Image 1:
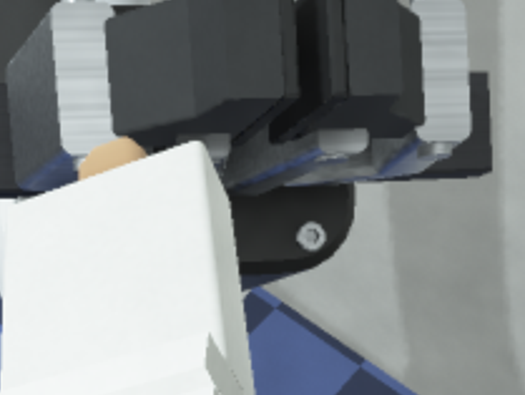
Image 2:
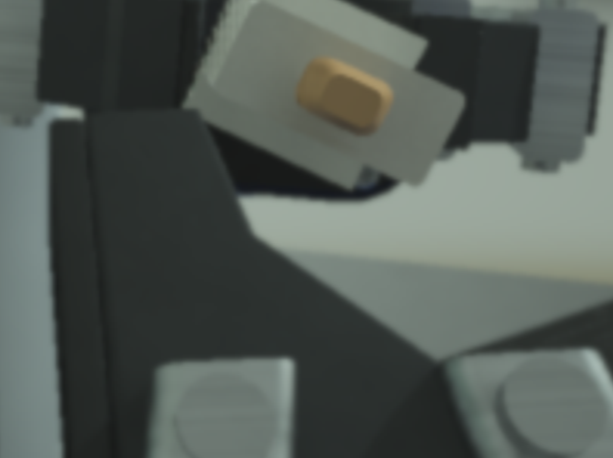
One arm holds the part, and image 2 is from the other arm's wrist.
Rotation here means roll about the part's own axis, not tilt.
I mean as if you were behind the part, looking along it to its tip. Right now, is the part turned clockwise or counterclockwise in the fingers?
Counterclockwise
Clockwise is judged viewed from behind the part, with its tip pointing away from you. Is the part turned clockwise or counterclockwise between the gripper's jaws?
Counterclockwise
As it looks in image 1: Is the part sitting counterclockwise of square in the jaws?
Yes
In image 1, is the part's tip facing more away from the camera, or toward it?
Away
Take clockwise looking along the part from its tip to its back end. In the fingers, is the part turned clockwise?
Yes
